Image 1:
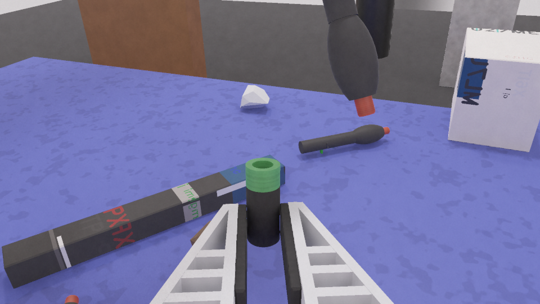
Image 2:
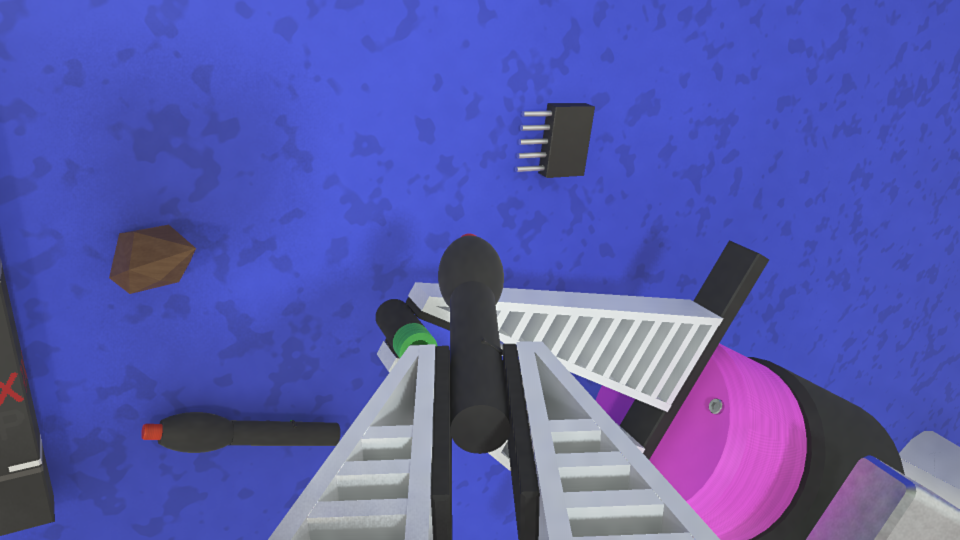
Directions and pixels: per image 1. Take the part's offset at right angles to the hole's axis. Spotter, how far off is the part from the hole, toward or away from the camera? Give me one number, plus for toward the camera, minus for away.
-13 mm
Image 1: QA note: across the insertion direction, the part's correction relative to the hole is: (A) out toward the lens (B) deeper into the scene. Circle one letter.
A
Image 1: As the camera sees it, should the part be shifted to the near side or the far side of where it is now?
the near side
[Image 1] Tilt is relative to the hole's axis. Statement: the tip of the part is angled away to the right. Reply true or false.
true
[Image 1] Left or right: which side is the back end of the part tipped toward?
Left
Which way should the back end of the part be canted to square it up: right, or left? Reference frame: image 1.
It should be canted right.
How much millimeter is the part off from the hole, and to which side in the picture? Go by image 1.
29 mm to the right
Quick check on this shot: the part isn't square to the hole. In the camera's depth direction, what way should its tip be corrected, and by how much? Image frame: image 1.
Away from the camera, 12°
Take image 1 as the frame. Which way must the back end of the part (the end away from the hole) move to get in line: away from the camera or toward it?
Toward it
